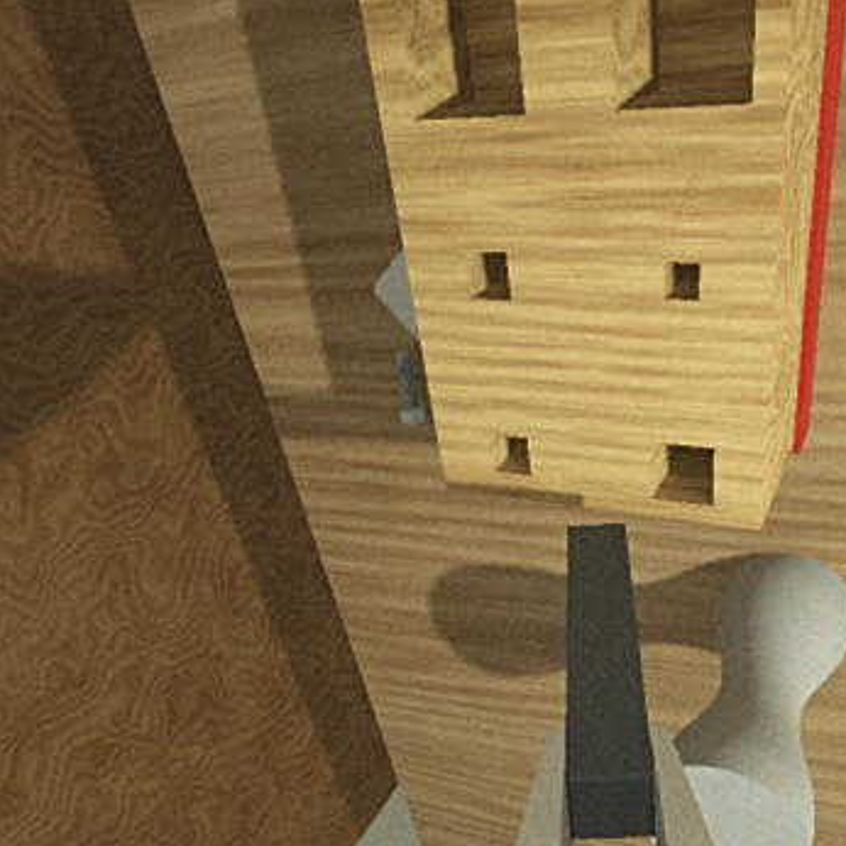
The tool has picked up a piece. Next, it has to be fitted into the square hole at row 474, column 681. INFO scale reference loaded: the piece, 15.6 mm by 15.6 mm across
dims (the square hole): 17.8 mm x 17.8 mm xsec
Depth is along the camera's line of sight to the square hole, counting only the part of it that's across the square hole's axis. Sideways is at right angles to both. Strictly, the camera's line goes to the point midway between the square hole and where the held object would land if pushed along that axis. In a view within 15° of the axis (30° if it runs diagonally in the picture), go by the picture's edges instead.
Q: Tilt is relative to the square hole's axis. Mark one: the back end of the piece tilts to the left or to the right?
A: right

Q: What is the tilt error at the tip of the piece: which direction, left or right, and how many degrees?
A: Left, 16.8°

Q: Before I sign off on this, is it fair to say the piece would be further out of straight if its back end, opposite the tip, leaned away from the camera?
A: No

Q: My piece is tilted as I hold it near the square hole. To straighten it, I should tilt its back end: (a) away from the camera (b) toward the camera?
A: a

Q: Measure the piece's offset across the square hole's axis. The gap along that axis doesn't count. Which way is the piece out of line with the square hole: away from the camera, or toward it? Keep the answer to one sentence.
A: It is out of line away from the camera.

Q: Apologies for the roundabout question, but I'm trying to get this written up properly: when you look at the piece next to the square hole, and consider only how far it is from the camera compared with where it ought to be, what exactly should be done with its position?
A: Move it closer to the camera

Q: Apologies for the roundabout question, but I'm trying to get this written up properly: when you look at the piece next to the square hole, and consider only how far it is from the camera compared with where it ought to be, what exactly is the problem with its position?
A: It's too far from the camera

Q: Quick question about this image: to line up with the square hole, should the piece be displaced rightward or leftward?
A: It should be displaced rightward.

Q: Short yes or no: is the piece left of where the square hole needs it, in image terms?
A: Yes

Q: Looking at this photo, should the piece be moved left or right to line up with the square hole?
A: It should be moved right.
